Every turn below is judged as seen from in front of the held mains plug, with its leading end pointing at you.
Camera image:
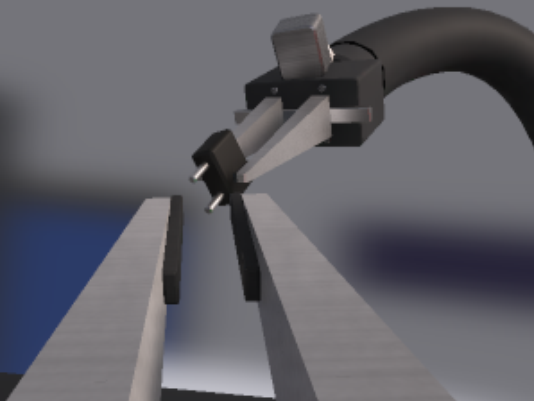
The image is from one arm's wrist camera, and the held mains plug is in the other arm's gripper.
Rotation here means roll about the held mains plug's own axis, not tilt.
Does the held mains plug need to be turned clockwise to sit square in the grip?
Yes
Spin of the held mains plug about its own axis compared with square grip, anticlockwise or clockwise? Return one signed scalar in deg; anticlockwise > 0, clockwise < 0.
15
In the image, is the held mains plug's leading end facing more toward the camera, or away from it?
Toward
